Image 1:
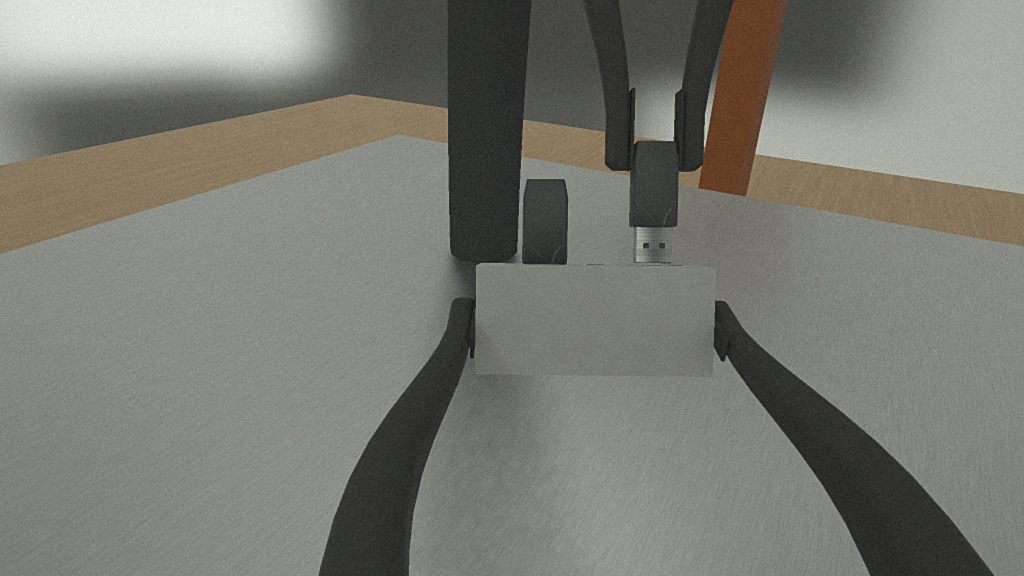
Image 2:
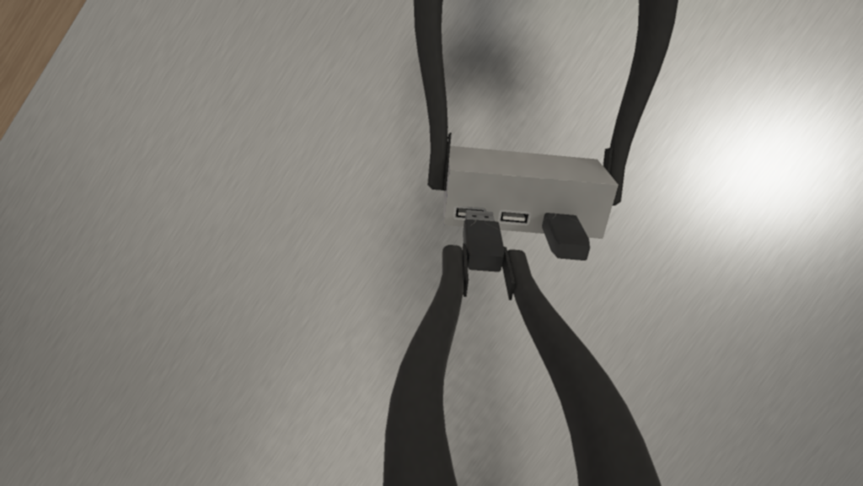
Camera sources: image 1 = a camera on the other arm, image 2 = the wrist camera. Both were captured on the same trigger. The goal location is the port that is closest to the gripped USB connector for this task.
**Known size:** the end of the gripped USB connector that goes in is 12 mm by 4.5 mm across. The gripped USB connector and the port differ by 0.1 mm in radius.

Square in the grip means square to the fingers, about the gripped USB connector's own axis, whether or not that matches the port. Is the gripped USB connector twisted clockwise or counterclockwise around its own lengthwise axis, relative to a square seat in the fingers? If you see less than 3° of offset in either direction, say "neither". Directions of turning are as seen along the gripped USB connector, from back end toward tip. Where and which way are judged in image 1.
neither
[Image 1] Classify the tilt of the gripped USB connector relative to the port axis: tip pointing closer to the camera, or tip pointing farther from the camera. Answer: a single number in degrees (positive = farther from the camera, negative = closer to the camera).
-2
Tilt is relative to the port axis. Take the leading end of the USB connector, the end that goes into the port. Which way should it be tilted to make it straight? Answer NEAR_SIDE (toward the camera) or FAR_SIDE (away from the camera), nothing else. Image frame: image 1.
FAR_SIDE
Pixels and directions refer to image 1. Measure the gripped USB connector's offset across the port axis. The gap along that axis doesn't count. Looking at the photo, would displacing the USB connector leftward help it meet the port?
No
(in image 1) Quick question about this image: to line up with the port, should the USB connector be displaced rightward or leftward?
It should be displaced rightward.
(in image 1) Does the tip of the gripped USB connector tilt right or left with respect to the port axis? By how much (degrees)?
0°
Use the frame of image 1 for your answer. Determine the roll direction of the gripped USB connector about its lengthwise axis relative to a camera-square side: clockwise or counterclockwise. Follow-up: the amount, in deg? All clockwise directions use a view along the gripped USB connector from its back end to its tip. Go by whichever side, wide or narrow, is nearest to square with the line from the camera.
counterclockwise, 14°
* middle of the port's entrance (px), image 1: [664, 265]
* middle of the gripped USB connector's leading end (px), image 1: [652, 263]
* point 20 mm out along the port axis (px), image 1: [666, 205]
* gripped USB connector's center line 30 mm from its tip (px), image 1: [654, 172]
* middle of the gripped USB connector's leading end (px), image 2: [478, 215]
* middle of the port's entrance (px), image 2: [469, 213]
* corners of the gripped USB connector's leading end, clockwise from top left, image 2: [466, 209], [493, 211], [491, 220], [464, 218]
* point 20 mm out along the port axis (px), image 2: [471, 234]
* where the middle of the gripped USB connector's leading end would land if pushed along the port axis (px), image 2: [478, 214]
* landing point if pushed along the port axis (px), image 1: [652, 265]
